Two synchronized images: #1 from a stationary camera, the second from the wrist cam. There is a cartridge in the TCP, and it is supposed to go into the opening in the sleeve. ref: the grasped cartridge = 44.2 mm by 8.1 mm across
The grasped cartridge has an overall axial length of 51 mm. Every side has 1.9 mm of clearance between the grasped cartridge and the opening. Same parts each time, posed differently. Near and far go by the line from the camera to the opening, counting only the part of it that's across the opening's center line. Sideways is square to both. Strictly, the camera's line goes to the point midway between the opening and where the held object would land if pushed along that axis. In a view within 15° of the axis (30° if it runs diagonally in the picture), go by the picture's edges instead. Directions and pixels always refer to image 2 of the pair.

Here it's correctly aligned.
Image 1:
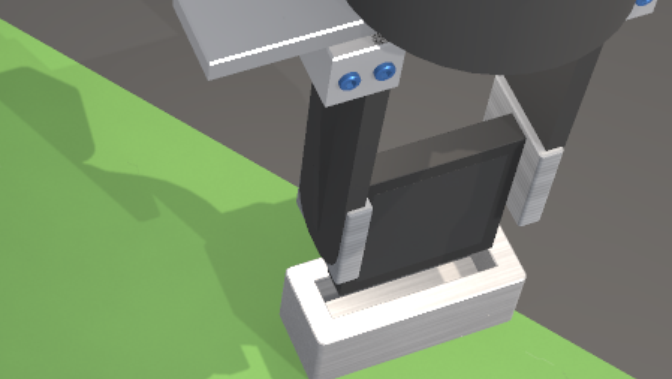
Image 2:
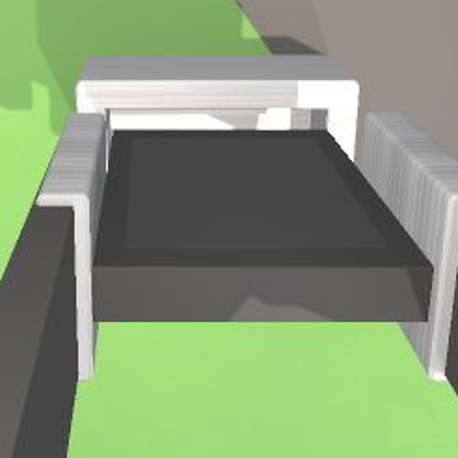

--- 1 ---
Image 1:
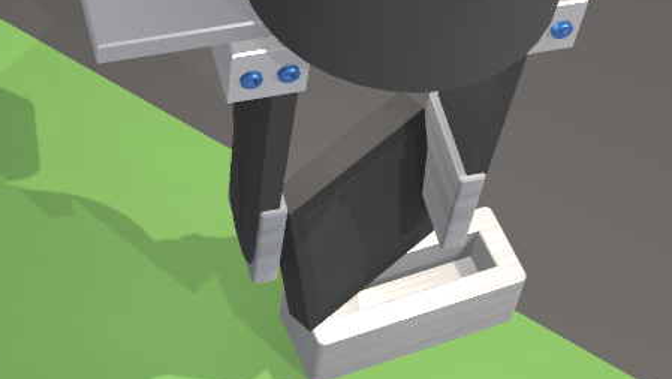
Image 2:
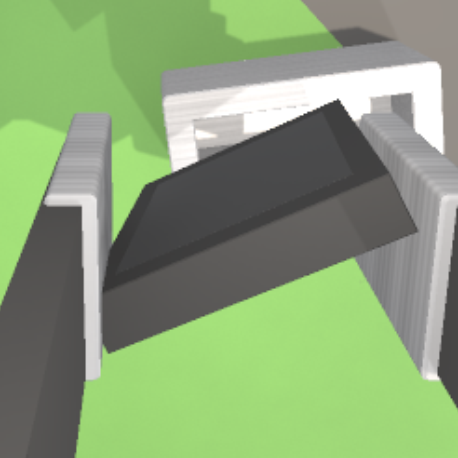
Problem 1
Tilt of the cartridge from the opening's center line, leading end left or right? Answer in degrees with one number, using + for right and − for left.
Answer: 5.2

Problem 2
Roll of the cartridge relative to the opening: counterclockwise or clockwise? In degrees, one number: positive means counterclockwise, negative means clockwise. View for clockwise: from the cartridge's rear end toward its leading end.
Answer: 19.7

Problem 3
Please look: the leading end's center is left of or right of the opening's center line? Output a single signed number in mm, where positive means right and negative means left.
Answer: -13.6

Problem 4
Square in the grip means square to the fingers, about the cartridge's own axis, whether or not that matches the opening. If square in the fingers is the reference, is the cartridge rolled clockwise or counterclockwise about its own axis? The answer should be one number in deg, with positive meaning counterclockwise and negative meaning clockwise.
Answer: 26.9
